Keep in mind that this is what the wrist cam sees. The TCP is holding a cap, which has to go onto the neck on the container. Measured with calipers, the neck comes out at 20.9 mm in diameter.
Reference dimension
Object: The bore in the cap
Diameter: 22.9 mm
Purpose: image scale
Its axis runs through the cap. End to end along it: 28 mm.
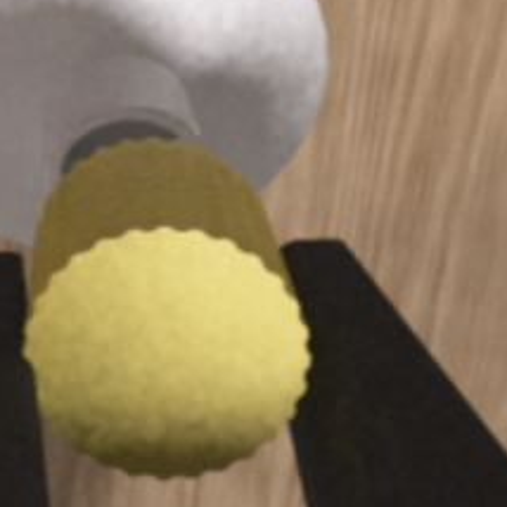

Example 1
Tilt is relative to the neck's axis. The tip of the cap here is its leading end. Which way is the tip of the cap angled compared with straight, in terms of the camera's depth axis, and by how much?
Away from the camera, 19°
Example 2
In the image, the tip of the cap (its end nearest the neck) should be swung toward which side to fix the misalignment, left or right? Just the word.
left
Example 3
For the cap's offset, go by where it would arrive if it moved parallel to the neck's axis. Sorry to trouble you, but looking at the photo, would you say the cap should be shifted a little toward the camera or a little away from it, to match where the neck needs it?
away
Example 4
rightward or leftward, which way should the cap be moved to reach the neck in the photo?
leftward
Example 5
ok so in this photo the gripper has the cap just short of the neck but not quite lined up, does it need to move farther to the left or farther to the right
farther to the left
